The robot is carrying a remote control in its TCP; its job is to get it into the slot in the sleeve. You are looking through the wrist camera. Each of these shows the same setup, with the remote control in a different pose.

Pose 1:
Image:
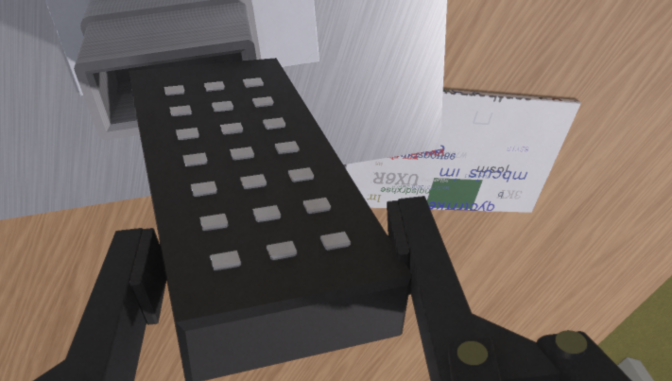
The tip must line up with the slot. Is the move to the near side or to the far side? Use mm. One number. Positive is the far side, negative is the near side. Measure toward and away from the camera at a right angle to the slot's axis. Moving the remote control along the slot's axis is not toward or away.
3

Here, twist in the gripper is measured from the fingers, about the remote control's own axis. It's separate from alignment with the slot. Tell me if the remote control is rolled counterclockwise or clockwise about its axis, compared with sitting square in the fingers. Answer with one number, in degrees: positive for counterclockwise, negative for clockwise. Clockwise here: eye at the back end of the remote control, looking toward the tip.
-8

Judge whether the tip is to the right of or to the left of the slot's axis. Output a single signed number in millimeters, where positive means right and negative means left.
10

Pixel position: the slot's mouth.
[174, 91]

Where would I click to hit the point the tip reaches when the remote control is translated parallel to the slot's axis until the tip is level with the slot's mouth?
[206, 82]

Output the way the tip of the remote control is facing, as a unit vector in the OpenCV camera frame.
[-0.32, -0.60, 0.73]

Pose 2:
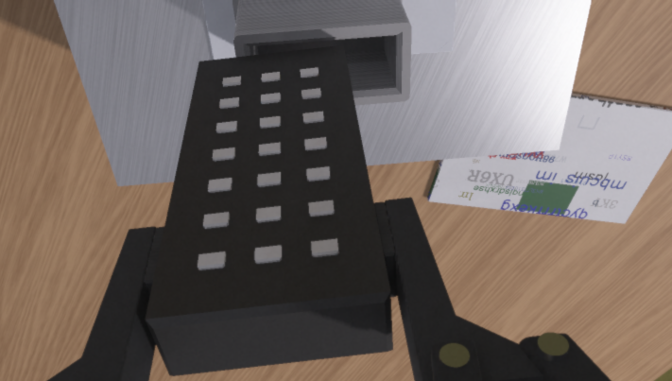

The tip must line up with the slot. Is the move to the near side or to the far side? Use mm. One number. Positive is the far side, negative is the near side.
-1

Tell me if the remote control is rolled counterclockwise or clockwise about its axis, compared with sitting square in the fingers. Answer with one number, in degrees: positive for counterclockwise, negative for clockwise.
0

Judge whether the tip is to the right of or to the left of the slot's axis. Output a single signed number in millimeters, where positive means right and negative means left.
-15

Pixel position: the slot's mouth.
[325, 70]

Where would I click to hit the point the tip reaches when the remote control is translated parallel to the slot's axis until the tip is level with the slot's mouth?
[275, 75]

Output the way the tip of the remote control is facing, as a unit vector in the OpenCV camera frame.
[-0.08, -0.65, 0.76]

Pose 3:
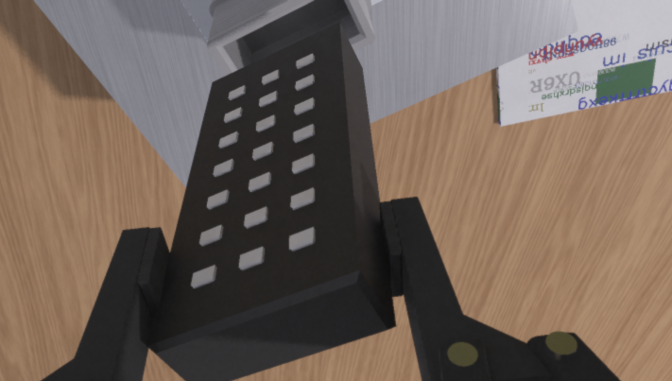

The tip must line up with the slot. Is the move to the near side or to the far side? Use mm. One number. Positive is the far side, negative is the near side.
2

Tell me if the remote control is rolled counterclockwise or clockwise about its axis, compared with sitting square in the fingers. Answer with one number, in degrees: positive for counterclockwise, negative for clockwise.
21

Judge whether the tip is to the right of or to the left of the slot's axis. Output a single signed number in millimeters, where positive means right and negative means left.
-1

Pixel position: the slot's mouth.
[291, 42]

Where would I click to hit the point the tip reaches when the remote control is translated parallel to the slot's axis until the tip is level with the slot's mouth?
[287, 35]

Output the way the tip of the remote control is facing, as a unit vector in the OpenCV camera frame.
[-0.03, -0.66, 0.75]

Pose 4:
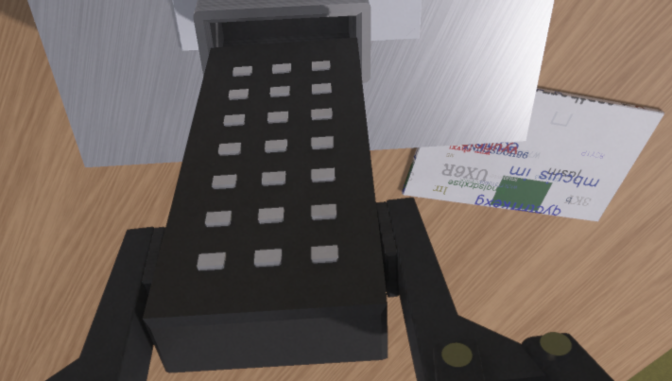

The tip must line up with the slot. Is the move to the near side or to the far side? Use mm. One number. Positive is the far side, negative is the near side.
-2

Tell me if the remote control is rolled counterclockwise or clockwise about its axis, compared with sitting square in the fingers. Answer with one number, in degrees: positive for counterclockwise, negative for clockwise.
-1

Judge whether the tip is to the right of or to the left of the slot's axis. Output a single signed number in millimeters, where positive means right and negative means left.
0

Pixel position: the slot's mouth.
[285, 48]

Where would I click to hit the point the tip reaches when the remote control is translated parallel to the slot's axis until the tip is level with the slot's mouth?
[286, 56]

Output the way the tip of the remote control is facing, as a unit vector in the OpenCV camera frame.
[-0.03, -0.68, 0.73]

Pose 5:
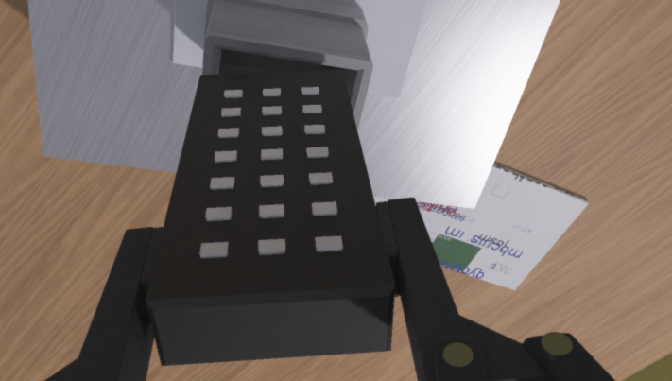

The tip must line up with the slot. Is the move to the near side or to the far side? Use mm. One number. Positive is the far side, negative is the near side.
0

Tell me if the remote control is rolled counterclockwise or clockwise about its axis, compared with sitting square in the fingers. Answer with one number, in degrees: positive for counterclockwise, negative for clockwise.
-5

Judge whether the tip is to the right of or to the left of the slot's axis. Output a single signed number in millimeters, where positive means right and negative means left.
-4

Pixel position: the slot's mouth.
[285, 87]

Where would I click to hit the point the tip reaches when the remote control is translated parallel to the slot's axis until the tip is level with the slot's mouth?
[273, 86]

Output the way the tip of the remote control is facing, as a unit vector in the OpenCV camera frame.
[-0.09, -0.58, 0.81]

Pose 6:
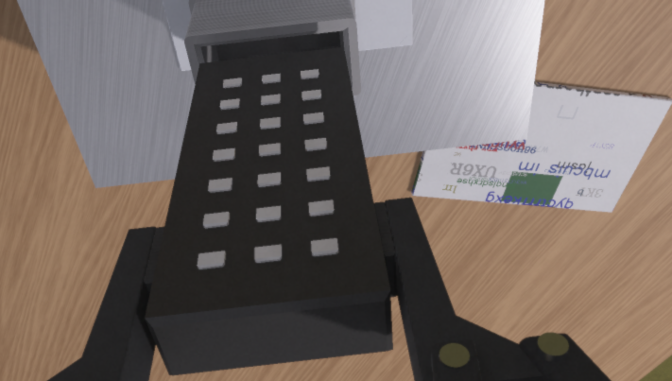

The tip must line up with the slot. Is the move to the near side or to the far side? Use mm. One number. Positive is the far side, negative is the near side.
0

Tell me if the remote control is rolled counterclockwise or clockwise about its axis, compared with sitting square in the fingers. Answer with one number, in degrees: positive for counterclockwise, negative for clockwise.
0

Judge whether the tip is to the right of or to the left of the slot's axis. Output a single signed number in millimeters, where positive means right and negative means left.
0

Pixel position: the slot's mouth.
[276, 67]

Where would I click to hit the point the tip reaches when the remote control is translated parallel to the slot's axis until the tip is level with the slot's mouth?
[276, 67]

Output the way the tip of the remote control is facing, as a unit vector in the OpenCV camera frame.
[-0.07, -0.64, 0.76]

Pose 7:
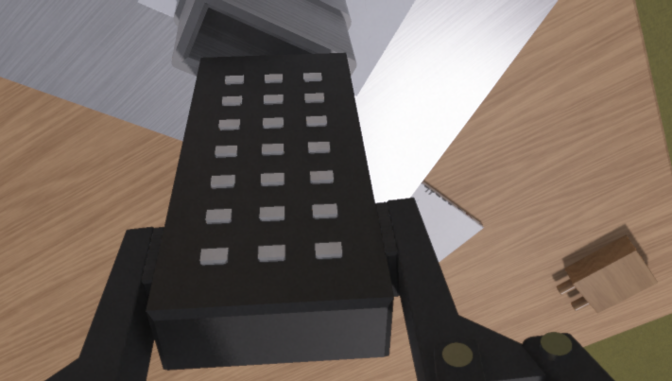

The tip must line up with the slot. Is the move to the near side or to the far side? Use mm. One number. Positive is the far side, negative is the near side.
-1

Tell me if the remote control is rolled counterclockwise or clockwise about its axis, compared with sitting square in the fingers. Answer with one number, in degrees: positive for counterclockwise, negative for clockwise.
-5

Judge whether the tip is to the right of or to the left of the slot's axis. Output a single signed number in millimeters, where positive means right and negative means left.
3

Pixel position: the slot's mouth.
[265, 64]

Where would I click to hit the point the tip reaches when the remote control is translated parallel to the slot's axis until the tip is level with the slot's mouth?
[275, 67]

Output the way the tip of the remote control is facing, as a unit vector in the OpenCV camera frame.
[-0.07, -0.64, 0.76]

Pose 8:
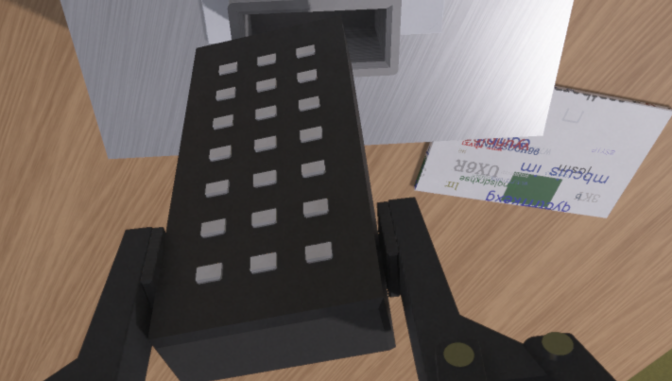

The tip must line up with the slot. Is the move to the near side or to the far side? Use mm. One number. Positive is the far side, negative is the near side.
1

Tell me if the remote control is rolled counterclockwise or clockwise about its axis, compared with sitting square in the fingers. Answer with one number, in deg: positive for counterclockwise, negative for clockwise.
7

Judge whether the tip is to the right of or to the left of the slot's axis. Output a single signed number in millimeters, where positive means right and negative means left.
-13

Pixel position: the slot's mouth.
[316, 40]

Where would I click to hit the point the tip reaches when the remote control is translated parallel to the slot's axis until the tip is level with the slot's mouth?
[275, 38]

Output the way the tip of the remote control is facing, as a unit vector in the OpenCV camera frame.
[-0.07, -0.72, 0.69]
